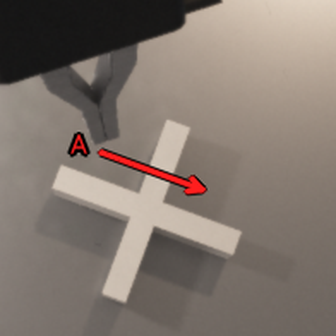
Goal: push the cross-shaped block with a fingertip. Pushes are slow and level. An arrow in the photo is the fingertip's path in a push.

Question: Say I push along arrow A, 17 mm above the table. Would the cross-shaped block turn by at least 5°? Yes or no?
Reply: Yes
